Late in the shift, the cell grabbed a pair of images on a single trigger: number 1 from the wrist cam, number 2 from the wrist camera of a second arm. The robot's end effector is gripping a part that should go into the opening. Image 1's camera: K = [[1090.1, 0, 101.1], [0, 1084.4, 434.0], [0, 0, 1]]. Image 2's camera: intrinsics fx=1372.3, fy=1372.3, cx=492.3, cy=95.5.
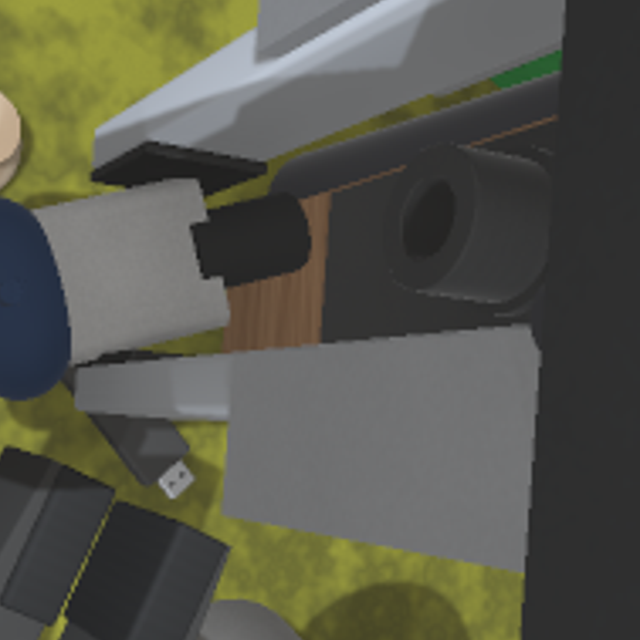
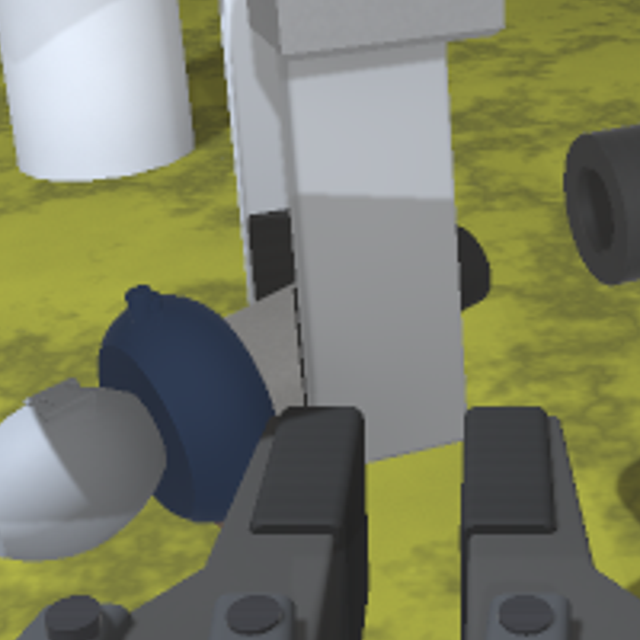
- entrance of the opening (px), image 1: (426, 217)
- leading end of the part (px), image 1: (292, 230)
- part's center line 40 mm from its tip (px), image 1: (40, 291)
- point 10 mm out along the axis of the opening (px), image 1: (372, 208)
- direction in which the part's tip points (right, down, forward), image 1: [0.94, -0.26, 0.23]
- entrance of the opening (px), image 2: (593, 210)
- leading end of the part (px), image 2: (465, 261)
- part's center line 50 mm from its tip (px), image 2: (152, 426)
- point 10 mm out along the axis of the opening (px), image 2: (532, 221)
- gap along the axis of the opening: 23 mm
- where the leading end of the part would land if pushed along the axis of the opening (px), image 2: (608, 232)
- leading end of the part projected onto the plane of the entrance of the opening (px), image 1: (415, 250)

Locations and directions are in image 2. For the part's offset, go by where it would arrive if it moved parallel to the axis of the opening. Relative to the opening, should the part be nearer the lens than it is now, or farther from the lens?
Farther

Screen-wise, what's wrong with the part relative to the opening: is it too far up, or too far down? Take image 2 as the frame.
It's too far down on the screen.

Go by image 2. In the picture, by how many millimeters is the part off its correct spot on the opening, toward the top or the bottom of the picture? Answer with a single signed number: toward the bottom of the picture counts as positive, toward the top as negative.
+4 mm

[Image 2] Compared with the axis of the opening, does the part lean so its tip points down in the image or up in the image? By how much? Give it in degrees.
up, 14°

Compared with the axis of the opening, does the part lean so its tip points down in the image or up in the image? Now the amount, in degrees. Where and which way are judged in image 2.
up, 14°

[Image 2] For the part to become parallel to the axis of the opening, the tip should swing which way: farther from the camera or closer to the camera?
closer

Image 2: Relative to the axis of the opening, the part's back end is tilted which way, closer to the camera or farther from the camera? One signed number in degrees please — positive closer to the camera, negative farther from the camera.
15

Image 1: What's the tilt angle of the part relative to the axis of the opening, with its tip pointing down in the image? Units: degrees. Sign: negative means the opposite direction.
-21

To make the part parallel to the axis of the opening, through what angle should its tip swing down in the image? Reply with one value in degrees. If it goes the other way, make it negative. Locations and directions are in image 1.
21
